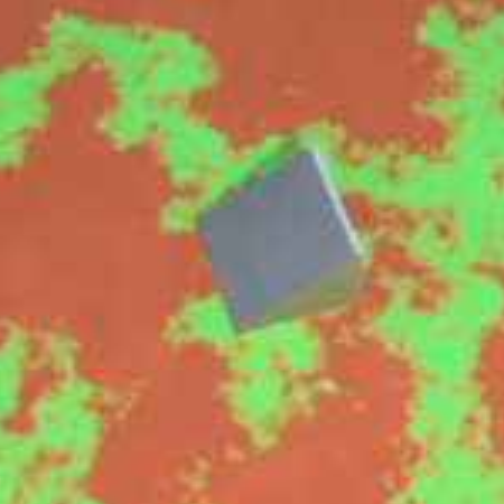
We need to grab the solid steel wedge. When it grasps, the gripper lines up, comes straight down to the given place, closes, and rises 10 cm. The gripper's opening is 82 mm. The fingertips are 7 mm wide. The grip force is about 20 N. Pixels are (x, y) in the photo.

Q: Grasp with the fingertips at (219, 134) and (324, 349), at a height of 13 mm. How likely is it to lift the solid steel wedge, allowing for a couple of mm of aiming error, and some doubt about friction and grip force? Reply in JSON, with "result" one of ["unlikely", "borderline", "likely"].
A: {"result": "borderline"}
